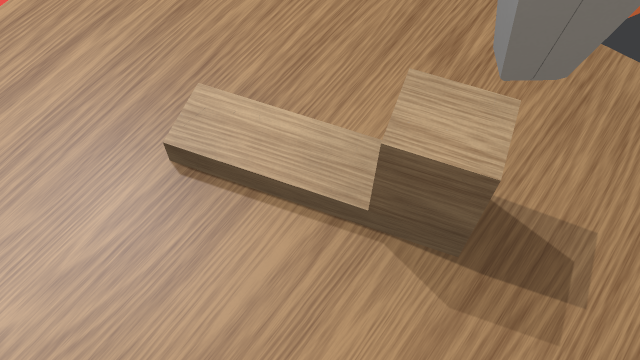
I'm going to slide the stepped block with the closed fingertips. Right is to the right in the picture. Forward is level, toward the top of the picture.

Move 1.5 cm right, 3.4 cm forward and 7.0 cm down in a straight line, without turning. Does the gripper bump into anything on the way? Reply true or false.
true
